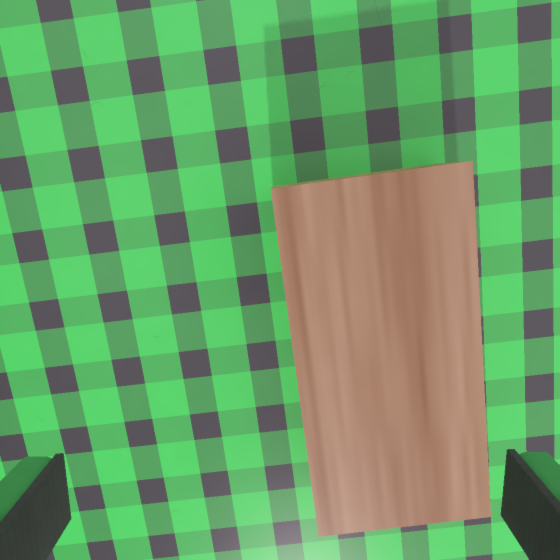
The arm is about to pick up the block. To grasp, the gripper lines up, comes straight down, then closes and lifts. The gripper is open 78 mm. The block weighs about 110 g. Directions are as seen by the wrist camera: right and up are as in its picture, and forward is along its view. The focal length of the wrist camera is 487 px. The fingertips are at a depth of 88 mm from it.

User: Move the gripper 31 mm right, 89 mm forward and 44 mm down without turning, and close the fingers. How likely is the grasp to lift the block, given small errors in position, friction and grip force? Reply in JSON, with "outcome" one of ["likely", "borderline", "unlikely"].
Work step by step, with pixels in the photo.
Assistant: Open fingertips: (261, 503) and (476, 501)
Their height above the table: 9 mm
Way in: clear.
The fingers overlap it by 20 mm from their tips.
They only catch its edge, so the first finger pushes it aside.
Answer: {"outcome": "unlikely"}
